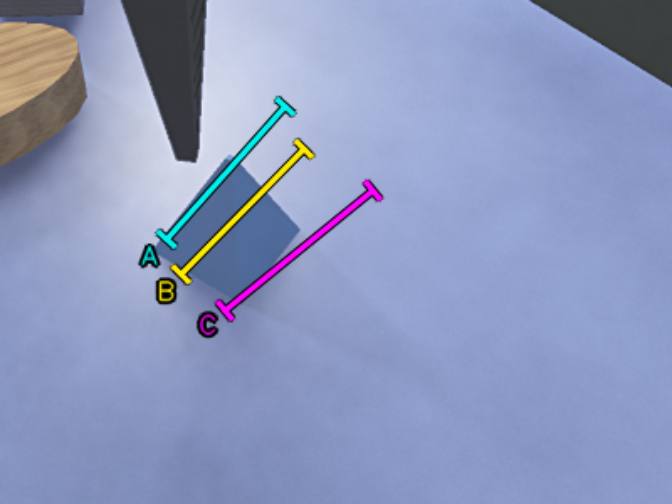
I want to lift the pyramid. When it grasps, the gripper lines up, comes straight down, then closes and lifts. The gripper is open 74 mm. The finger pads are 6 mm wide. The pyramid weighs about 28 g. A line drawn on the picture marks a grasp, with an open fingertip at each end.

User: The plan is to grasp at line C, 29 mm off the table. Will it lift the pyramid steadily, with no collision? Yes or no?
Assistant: No
